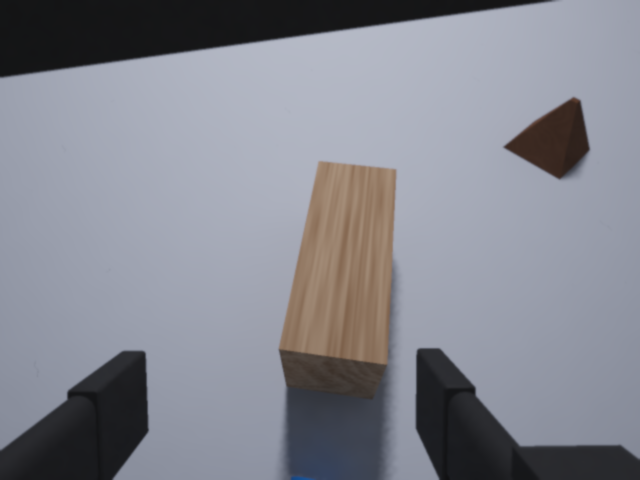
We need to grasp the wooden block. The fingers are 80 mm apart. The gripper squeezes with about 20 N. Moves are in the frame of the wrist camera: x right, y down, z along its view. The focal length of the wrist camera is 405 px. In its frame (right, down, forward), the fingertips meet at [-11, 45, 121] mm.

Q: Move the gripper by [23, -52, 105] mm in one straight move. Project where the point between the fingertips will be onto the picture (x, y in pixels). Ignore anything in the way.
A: [341, 227]

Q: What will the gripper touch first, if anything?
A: Nothing

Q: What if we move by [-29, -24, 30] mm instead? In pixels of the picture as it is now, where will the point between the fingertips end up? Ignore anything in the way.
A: [212, 295]

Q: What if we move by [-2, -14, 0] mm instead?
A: [274, 344]

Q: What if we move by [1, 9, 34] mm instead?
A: [293, 381]

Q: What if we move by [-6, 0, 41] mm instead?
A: [276, 352]

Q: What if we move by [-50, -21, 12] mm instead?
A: [132, 314]

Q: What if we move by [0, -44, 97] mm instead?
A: [299, 242]

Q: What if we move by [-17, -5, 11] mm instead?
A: [233, 362]
